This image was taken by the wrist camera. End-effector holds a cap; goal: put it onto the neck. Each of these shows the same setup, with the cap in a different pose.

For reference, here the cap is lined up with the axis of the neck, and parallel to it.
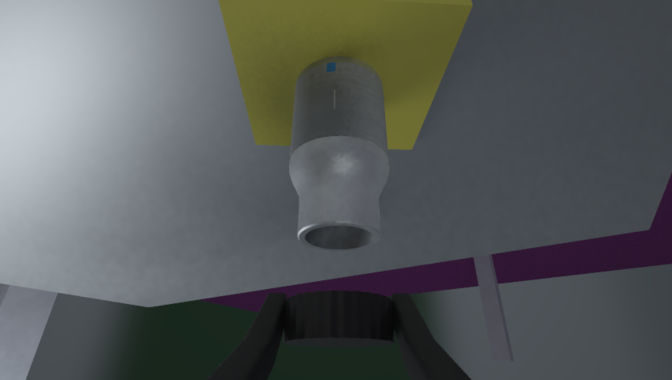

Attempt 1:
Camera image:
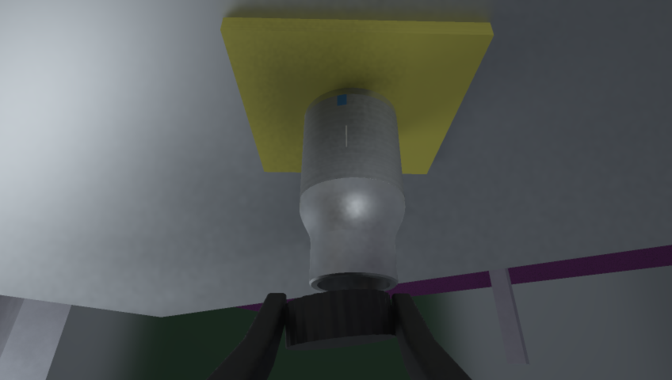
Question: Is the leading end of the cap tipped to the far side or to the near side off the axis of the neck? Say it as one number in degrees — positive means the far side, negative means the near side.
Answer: 0.1
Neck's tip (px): (353, 285)
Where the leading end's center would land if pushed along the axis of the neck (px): (337, 285)

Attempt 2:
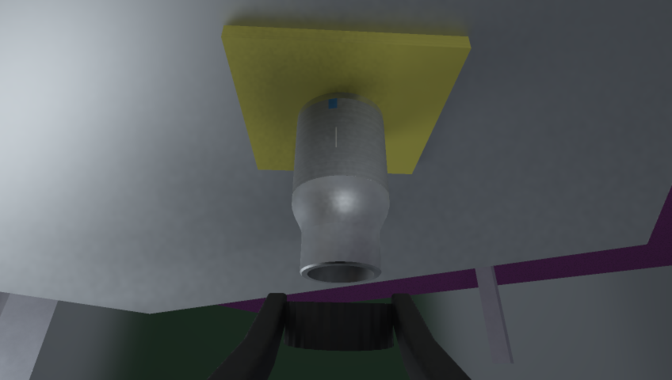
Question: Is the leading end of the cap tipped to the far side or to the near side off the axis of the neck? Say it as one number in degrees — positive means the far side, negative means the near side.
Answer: -10.4
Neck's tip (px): (340, 274)
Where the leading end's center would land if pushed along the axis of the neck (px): (339, 267)
